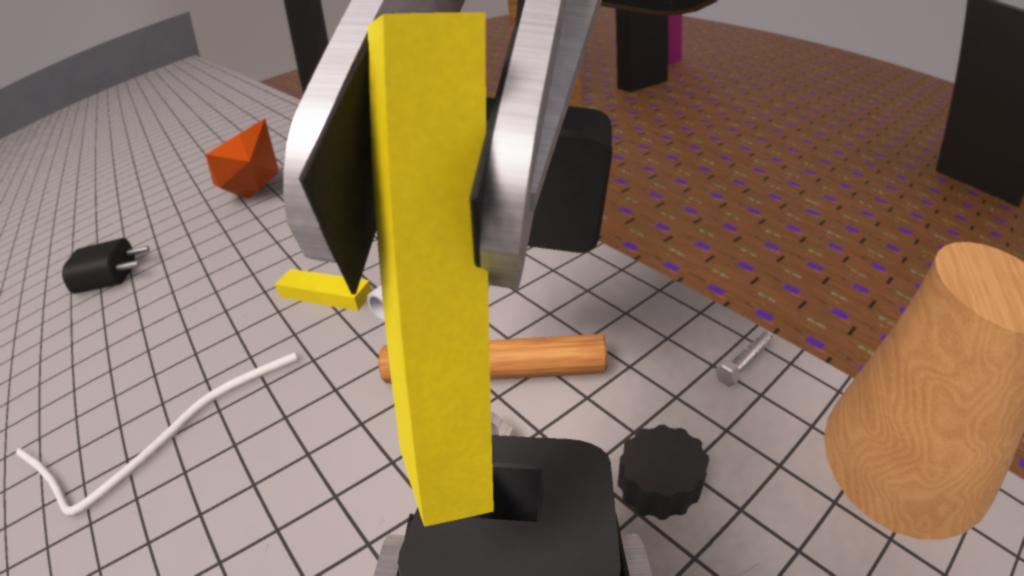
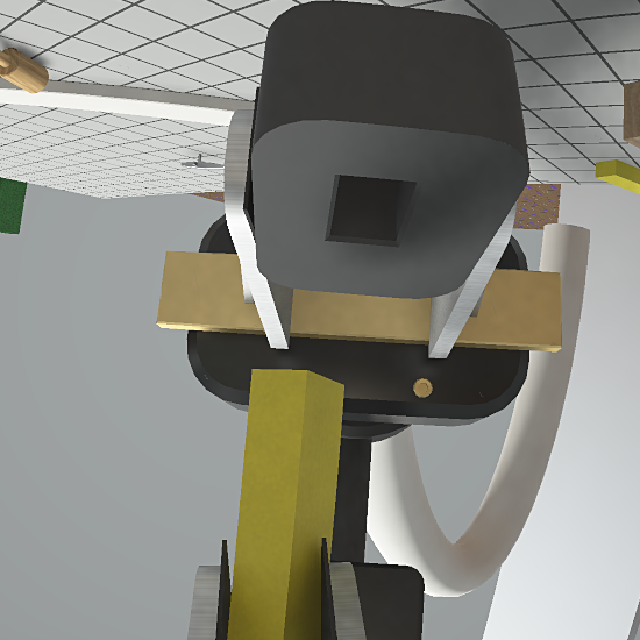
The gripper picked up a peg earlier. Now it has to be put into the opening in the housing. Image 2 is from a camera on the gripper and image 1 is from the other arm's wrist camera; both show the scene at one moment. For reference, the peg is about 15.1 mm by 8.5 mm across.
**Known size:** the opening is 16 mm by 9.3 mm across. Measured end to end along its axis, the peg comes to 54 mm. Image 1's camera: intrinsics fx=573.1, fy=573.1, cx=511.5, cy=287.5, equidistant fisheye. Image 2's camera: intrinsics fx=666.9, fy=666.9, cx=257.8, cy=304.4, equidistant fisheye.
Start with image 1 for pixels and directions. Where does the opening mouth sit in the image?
(512, 490)
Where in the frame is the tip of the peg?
(443, 479)
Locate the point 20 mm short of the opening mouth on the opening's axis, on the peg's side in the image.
(514, 386)
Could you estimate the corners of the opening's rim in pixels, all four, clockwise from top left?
(491, 463), (542, 466), (536, 519), (479, 515)
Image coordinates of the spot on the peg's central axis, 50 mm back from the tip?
(419, 56)
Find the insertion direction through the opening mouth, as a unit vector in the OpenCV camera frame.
[-0.01, 0.97, 0.26]
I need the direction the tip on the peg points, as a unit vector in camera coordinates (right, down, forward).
[0.00, 0.92, 0.39]
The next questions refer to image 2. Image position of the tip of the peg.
(300, 377)
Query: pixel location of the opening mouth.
(370, 214)
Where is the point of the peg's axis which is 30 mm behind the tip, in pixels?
(283, 578)
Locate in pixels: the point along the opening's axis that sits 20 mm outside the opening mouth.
(364, 364)
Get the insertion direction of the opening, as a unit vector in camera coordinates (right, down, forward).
[0.10, -0.93, 0.36]
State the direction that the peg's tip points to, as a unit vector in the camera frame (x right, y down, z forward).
[0.09, -0.97, 0.23]
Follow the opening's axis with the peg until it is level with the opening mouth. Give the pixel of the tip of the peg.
(308, 277)
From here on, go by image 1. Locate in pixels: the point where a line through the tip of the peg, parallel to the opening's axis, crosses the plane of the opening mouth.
(449, 570)
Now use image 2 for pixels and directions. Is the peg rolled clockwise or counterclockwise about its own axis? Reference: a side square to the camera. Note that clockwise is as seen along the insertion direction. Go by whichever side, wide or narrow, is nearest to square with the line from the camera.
Counterclockwise
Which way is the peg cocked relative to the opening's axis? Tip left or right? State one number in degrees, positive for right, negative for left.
0
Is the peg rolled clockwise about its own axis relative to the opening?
No
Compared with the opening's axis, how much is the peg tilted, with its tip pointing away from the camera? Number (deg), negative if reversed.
-8
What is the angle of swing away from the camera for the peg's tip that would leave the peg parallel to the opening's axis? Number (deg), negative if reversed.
8
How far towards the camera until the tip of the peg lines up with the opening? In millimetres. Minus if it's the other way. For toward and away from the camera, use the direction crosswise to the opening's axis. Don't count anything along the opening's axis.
21.2
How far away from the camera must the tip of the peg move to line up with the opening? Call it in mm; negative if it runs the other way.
-21.2
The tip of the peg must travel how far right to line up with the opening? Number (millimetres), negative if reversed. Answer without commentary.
8.3
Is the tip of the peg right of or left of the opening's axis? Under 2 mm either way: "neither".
Left
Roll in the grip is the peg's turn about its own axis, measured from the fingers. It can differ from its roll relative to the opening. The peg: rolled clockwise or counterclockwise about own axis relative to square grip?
Counterclockwise
